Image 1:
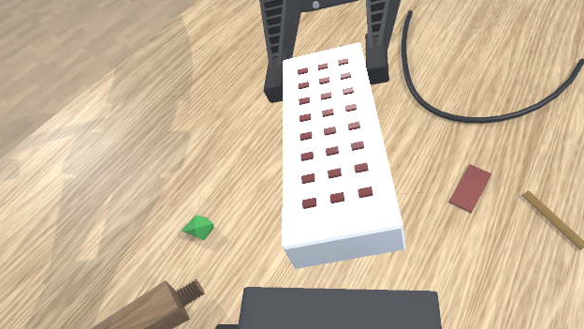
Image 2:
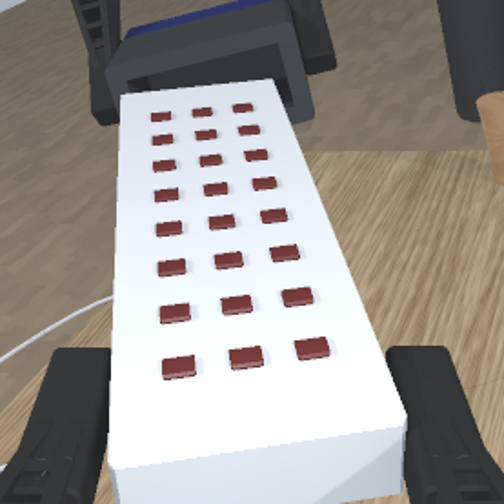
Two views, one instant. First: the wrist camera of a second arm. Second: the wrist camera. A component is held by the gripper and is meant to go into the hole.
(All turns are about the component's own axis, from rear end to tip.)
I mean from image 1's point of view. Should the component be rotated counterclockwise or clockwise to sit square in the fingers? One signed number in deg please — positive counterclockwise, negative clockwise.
3
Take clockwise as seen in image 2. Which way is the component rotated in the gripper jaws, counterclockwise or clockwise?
counterclockwise
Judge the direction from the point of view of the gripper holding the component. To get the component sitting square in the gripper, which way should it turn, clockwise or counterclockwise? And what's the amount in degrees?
3° clockwise
